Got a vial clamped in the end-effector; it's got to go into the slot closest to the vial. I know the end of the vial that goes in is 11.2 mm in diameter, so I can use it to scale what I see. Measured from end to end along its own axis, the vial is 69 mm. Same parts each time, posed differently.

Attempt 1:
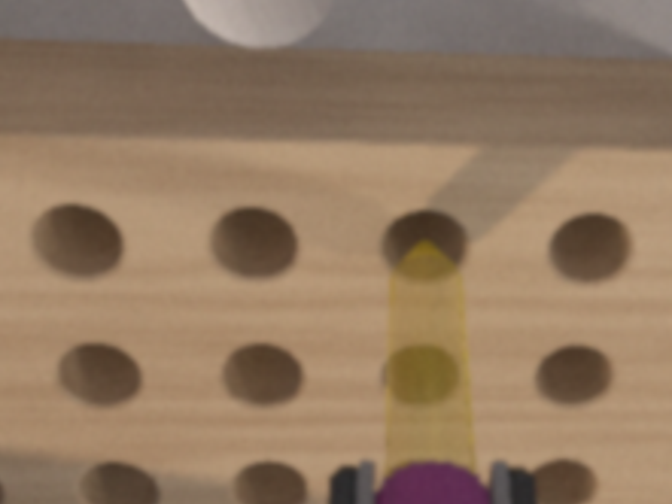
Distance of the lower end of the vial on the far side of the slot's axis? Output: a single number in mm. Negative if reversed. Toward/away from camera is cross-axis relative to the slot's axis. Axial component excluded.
0.0
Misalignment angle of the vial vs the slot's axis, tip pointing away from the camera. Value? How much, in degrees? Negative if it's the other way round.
0
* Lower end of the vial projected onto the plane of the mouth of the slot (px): (425, 247)
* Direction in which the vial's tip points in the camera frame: [-0.08, -0.54, 0.84]

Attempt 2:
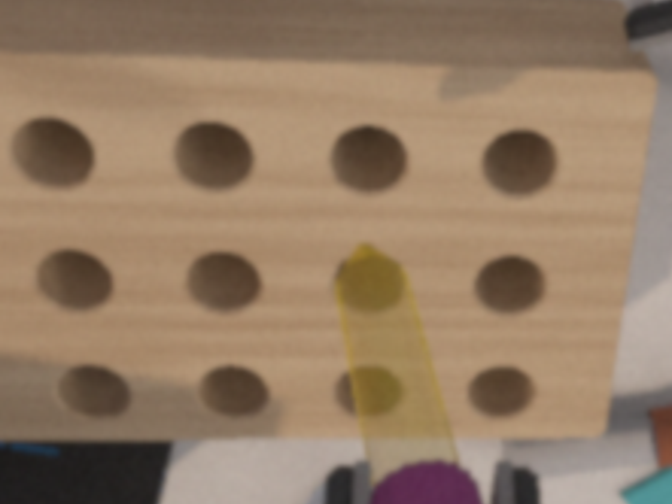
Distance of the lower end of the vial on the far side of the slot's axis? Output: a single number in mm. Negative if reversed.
1.9
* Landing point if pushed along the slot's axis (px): (368, 170)
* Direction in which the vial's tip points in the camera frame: [-0.24, -0.54, 0.81]
